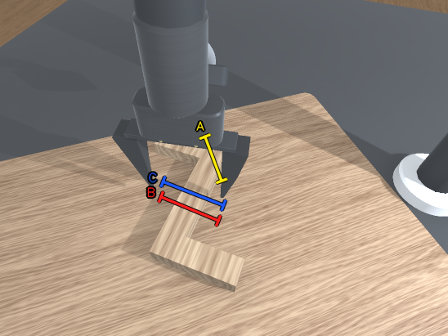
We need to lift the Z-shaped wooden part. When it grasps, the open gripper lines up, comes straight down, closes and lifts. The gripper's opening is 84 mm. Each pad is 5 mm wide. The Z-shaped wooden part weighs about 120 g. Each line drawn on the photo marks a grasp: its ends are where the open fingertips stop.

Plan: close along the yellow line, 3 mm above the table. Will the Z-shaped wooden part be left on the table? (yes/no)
yes
